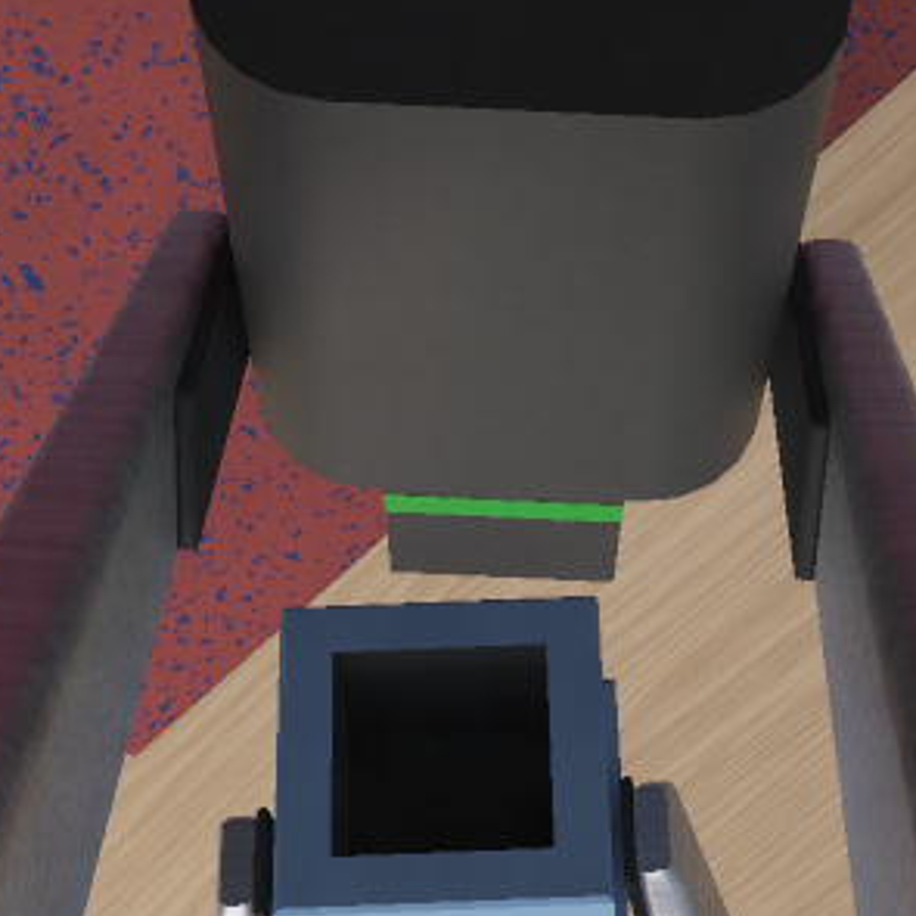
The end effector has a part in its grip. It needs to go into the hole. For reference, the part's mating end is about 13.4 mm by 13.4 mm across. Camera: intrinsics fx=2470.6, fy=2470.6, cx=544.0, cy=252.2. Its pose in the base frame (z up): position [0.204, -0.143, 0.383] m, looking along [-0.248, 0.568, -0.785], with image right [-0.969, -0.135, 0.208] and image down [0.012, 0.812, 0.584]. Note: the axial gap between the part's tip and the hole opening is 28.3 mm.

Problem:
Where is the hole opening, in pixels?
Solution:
[441, 747]
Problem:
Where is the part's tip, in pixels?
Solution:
[507, 479]
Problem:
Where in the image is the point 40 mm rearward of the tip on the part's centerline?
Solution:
[516, 131]
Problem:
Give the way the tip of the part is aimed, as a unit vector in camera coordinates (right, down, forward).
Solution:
[-0.02, 0.49, 0.87]
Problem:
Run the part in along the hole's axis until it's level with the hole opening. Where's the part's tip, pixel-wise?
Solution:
[518, 677]
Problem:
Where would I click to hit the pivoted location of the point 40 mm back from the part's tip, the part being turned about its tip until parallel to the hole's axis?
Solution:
[484, 68]
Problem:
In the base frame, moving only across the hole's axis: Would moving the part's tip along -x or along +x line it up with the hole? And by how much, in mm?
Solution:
+x, 6.0 mm
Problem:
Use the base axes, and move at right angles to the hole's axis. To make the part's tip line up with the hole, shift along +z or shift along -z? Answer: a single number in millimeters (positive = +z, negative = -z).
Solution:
3.7
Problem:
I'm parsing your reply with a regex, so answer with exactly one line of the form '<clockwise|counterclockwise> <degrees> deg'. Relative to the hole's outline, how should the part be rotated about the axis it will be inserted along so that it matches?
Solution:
counterclockwise 4 deg
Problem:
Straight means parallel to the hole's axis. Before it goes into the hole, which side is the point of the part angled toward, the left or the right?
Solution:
It's angled toward the left.
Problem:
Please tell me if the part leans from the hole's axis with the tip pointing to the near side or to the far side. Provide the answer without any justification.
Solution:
Far side
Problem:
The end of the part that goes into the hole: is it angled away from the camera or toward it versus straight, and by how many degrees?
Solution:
Away from the camera, 6°
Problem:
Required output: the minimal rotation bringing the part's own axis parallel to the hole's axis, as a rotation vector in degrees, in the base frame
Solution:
[6, 2, 1]
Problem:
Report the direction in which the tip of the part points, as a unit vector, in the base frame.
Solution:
[-0.19, 0.90, -0.40]
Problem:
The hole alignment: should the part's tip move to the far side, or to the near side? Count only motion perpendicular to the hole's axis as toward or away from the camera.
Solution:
Near side
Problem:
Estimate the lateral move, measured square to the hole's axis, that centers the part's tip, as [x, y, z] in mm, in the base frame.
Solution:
[6.0, 2.6, 3.7]
